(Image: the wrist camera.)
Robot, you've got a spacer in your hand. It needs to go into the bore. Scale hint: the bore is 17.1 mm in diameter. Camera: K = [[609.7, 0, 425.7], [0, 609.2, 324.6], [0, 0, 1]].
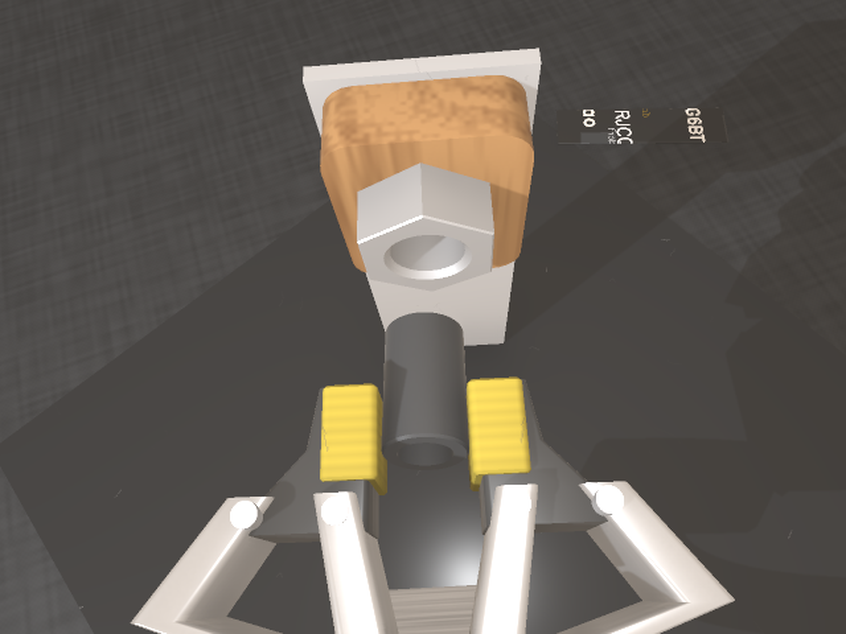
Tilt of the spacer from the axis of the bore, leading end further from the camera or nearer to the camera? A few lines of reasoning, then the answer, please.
If it were straight, the spacer would be seen about 67° from end-on
It's seen about 56° from end-on
Its rear end leans 67 - 56 = 11° nearer to the camera, so its leading end points further from the camera
=> Further
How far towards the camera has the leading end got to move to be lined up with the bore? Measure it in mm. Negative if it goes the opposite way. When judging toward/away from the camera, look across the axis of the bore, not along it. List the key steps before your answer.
Leading end at [424, 335], bore at [427, 258]
Gap along the axis ≈ 19.7 mm
Pushed straight in, it lands at [421, 254]
Its miss has a component of 4.7 px nearer to the camera
Scale that way ≈ 2.23 px/mm
Offset = 4.7 / 2.23 = 2.1 mm
=> -2.1
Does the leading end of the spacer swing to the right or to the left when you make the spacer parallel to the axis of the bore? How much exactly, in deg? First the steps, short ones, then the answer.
Leading end at [424, 335]
20 mm back along its center line: [425, 421]
If it were straight, that would be at [427, 427]
The difference has a component of 2.3 px to the left
At about 5.11 px/mm, that's 2.3 / 5.11 = 0.5 mm
Its rear end leans asin(0.5 / 20) = 1° that way, so its leading end points to the right
=> Left, 1°
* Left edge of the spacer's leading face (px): [385, 335]
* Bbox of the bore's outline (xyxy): [390, 238, 465, 276]
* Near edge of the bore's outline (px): [427, 238]
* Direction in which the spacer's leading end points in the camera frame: [-0.01, -0.82, 0.57]
